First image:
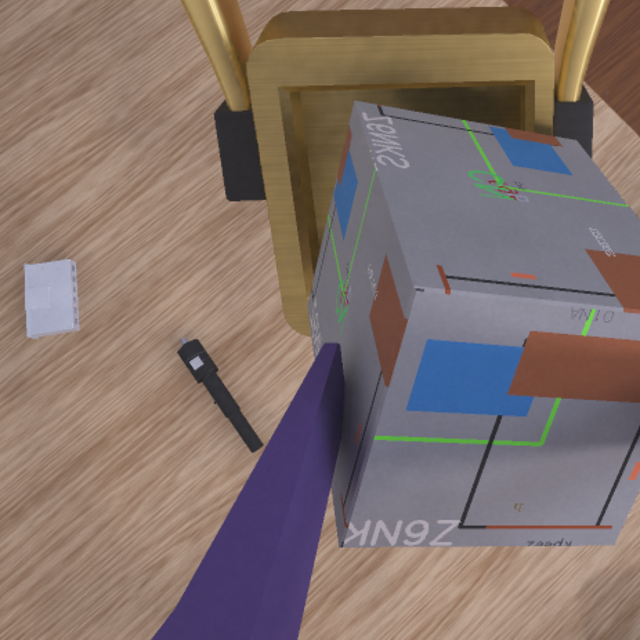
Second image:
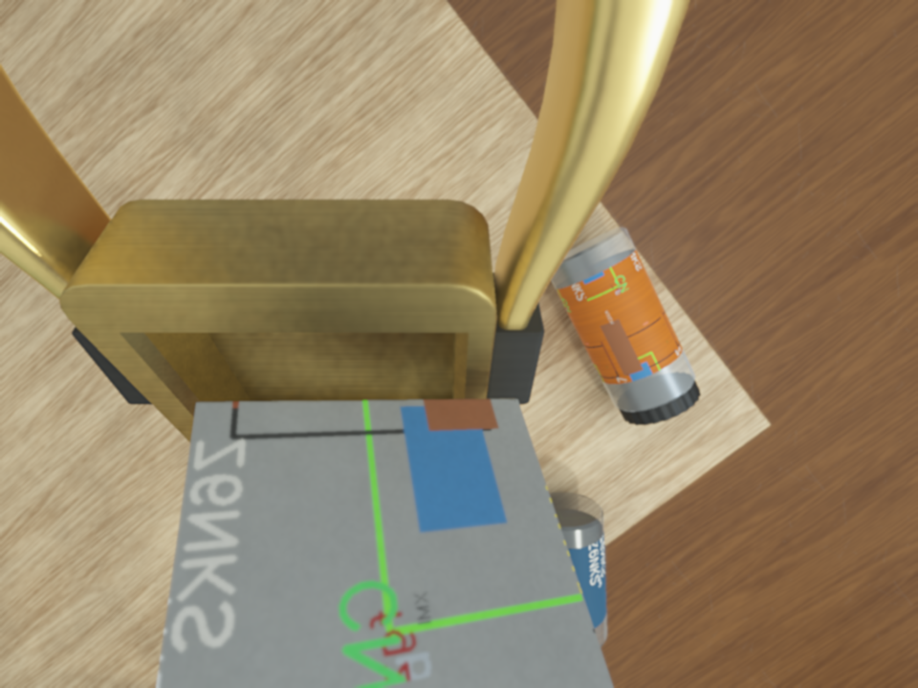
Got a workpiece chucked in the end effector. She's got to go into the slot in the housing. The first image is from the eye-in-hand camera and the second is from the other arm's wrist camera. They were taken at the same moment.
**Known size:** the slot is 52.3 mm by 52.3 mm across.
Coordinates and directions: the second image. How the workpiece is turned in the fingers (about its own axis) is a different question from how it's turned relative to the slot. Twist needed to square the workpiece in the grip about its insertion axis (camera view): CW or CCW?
CCW
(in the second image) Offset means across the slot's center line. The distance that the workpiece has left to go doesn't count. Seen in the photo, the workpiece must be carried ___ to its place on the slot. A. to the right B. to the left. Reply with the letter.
B
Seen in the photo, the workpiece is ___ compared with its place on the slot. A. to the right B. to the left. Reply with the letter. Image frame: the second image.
A
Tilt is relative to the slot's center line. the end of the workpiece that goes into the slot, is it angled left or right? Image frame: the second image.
left
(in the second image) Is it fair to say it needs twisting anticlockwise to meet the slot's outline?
Yes
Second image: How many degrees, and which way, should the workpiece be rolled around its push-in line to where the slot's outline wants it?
17° counterclockwise.
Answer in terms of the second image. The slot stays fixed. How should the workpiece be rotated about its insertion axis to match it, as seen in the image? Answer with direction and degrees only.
counterclockwise 17 degrees
